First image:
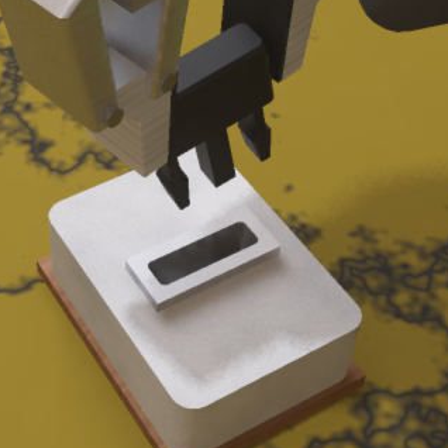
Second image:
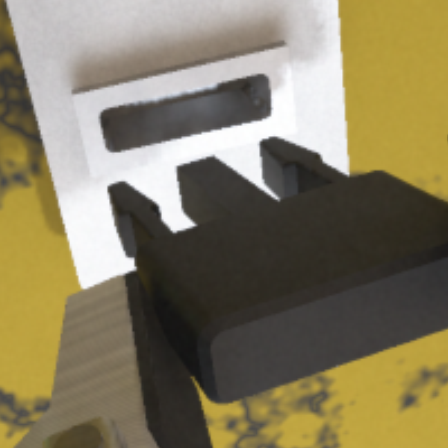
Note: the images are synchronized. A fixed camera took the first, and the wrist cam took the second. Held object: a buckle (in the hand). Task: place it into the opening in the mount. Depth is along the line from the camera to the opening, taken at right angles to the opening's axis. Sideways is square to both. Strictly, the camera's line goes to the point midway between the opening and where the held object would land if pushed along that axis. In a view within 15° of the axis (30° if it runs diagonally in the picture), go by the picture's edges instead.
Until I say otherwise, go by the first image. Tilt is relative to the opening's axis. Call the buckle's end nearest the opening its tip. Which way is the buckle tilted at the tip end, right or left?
Right
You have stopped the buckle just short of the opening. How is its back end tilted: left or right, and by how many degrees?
Left, 11°
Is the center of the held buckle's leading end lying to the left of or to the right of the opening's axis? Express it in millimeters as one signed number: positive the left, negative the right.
-2
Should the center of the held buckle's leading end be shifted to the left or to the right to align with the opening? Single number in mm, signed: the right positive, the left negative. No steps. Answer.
-2
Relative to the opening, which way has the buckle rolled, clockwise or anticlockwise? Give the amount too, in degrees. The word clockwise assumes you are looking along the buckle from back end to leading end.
Clockwise, 1°
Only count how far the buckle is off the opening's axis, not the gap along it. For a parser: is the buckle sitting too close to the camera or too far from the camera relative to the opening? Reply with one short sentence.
It is too far from the camera.
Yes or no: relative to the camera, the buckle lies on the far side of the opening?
Yes
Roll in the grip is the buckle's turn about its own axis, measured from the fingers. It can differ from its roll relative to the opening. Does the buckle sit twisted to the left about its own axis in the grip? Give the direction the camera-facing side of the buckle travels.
Yes
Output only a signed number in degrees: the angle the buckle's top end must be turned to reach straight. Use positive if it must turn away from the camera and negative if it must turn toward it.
9
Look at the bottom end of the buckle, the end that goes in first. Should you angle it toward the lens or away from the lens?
toward
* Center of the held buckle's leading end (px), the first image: [218, 173]
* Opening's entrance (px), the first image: [203, 252]
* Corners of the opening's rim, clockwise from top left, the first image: [145, 263], [242, 219], [260, 241], [162, 287]
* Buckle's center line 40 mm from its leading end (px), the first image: [196, 76]
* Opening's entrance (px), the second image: [185, 114]
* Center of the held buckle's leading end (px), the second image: [196, 182]
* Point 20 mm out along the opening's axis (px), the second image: [203, 150]
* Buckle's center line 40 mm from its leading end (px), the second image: [344, 305]
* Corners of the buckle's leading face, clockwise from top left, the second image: [106, 185], [277, 134], [281, 180], [115, 230]
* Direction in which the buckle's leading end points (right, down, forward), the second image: [-0.23, -0.39, 0.89]
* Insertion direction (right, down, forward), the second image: [0.00, -0.45, 0.89]
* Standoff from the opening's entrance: 30 mm
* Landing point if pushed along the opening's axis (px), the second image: [170, 122]
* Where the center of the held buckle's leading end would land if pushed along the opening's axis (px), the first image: [210, 246]
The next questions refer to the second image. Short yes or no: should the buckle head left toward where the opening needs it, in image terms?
No
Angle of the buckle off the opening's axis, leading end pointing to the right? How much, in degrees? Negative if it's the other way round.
-13
